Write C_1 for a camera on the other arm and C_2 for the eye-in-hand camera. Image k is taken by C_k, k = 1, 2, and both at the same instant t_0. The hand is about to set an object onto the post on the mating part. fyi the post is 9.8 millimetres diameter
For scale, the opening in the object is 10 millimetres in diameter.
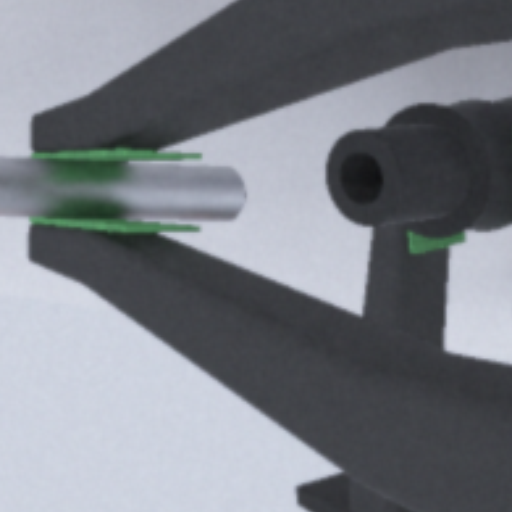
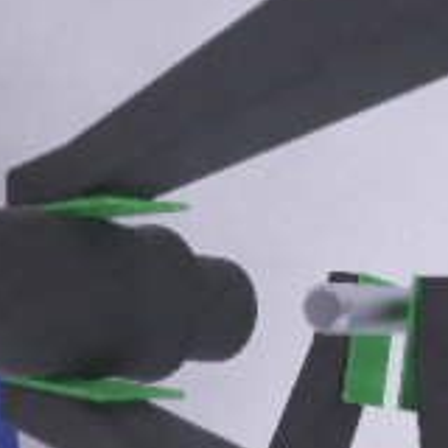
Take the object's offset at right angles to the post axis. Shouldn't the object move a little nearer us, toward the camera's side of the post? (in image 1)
No
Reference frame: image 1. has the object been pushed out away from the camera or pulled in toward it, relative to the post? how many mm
pulled in toward the camera, 0.9 mm
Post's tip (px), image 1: (233, 194)
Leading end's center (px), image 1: (360, 178)
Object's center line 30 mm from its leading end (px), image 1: (479, 164)
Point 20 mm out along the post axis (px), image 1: (327, 197)
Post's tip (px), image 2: (322, 308)
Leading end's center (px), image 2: (215, 309)
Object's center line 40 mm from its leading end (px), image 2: (24, 292)
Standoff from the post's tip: 2.65 cm
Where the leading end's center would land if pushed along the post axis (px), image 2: (303, 312)
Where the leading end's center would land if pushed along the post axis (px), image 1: (237, 172)
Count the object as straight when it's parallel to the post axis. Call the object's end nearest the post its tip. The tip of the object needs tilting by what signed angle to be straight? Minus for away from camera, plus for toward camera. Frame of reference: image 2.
-7°
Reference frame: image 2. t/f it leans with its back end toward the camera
false
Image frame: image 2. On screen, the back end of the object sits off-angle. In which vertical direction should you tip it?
Down
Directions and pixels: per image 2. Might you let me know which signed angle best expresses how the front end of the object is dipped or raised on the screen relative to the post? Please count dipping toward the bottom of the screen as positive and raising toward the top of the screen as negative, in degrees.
+3°
